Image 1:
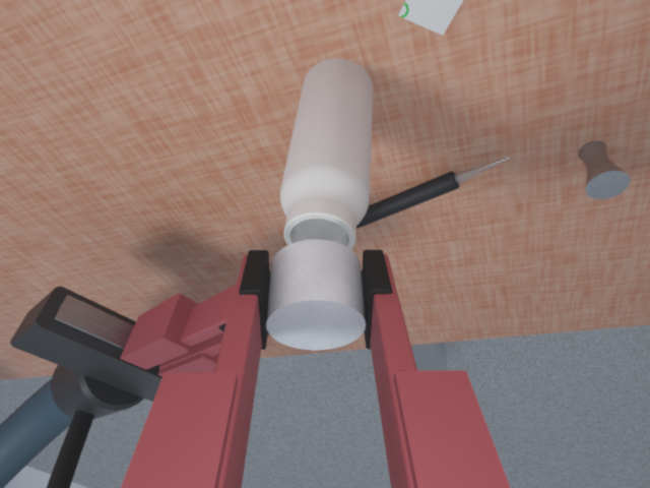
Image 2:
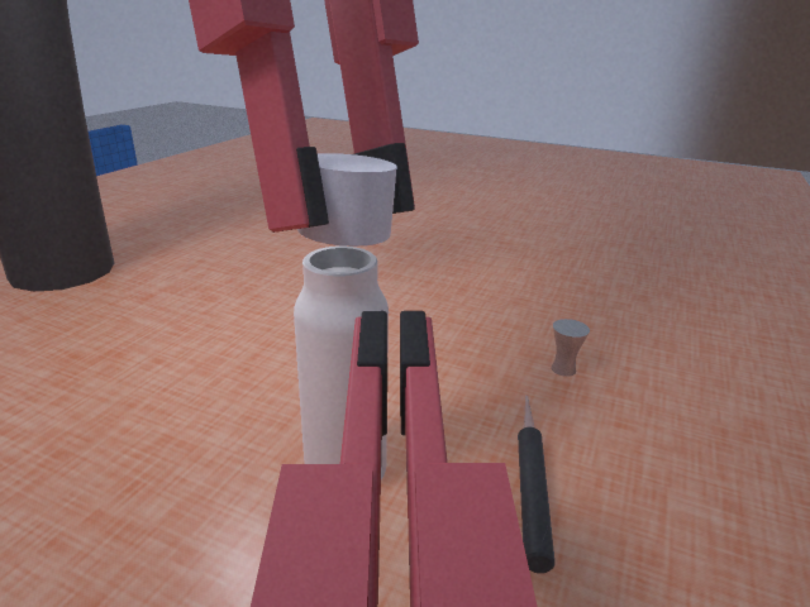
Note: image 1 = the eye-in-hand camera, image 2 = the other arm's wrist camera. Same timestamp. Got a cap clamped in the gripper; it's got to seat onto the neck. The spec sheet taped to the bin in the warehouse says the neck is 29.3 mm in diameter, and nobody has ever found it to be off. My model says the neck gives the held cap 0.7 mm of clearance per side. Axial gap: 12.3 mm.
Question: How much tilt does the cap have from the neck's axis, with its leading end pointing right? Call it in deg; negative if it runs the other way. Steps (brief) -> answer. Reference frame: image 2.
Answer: Leading end at x=344, y=232
20 mm back along its center line: x=347, y=179
If it were straight, that would be at x=343, y=180
The difference has a component of 4.2 px right
At about 2.75 px/mm, that's 4.2 / 2.75 = 1.5 mm
Its rear end leans asin(1.5 / 20) = 4° that way, so its leading end points left
Final answer: -4

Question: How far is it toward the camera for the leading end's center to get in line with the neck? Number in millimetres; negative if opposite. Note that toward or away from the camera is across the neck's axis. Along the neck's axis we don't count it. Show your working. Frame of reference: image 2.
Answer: Image 2: leading end at x=344, y=232, neck at x=340, y=259
Image 1: leading end at x=315, y=267, neck at x=319, y=238
Let g be the gap along the axis, d the offset away from image 2's camera, and s the offset to the right in image 2
s ≈ 1.8 mm
In image 2 it looks 10.3 mm out along the axis: 0.92 g + 0.39 d = 10.3
In image 1 it looks 11.5 mm out along the axis: 0.76 g - 0.53 d + 0.37 s = 11.5
Solving: g = 12.4 mm, d = -2.7 mm
Final answer: -2.7

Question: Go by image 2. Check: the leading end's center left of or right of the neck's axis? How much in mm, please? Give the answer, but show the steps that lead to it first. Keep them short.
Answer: Leading end at x=344, y=232, neck at x=340, y=259
Gap along the axis ≈ 12.3 mm
Pushed straight on, it lands at x=345, y=261
Its miss has a component of 4.6 px right
Scale that way ≈ 2.57 px/mm
Offset = 4.6 / 2.57 = 1.8 mm
Final answer: Right, 1.8 mm

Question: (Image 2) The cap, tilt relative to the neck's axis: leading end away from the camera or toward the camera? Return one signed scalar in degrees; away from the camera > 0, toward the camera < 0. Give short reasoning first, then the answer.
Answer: Leading end at x=344, y=232
20 mm back along its center line: x=347, y=179
If it were straight, that would be at x=343, y=180
The difference has a component of 1.0 px away from the camera
At about 0.74 px/mm, that's 1.0 / 0.74 = 1.4 mm
Its rear end leans asin(1.4 / 20) = 4° that way, so its leading end points toward the camera
Final answer: -4
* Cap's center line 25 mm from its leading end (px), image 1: x=316, y=324
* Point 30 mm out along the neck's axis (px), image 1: x=311, y=301
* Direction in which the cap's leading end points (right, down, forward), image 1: [-0.01, -0.77, 0.64]
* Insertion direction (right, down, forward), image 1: [0.09, -0.77, 0.64]
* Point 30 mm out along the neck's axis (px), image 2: x=338, y=184
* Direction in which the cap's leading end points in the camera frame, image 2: [-0.10, 0.92, 0.39]
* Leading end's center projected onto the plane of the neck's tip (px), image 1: x=318, y=243
